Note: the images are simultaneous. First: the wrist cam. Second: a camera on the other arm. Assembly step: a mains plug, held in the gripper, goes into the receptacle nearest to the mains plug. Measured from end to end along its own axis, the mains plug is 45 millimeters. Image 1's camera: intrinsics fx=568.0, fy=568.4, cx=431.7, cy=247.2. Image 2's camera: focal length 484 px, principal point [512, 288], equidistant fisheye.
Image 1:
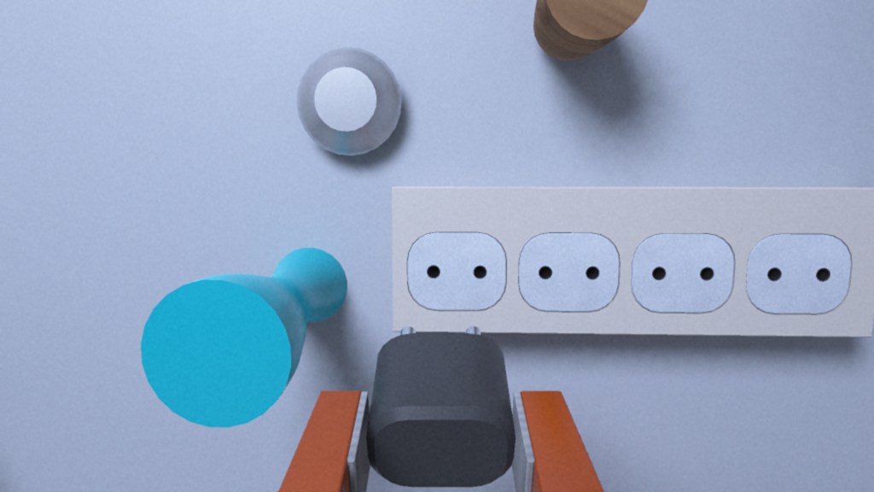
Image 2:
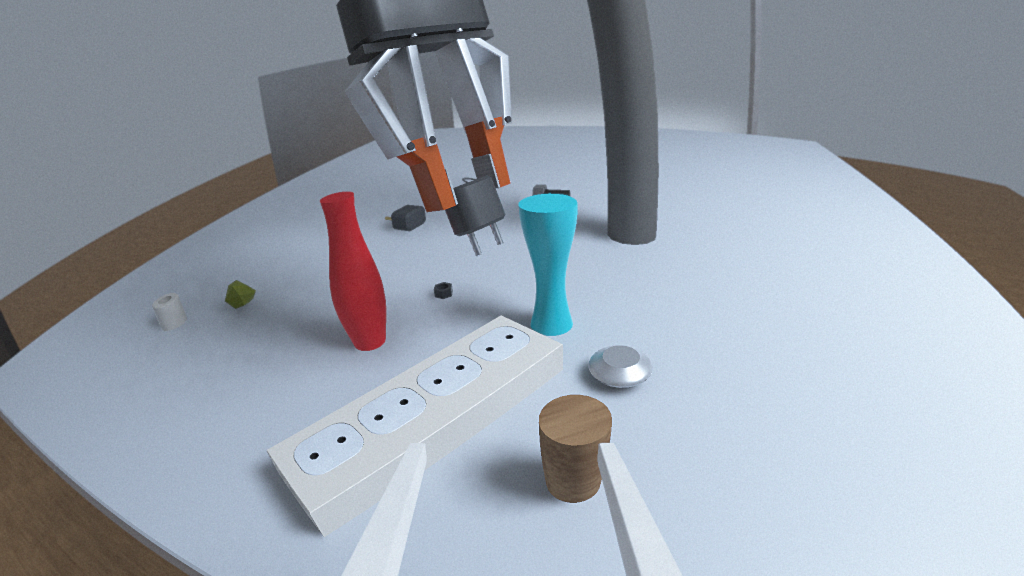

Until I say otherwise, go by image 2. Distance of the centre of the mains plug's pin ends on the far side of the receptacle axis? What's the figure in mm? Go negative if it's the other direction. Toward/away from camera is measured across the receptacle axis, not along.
+8
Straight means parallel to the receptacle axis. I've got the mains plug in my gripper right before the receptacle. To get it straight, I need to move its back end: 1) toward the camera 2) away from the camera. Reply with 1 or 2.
1
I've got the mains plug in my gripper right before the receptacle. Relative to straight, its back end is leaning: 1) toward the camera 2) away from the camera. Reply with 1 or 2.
2
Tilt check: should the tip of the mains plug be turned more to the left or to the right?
left
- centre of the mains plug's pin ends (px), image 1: [440, 331]
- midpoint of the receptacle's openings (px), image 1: [456, 272]
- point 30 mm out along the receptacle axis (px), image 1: [457, 285]
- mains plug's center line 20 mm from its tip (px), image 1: [440, 378]
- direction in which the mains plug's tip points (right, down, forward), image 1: [0.01, -0.50, 0.87]
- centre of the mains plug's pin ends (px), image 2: [490, 249]
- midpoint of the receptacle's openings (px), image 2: [499, 342]
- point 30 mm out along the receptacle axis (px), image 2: [496, 305]
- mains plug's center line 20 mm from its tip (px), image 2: [478, 220]
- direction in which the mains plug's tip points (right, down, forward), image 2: [0.35, 0.91, 0.21]
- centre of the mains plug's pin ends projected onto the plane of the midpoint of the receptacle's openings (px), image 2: [498, 336]
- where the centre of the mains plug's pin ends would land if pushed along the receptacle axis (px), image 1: [444, 287]
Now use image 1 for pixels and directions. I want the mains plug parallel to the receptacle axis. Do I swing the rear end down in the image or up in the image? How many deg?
23° up
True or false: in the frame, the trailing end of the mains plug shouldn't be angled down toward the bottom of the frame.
True
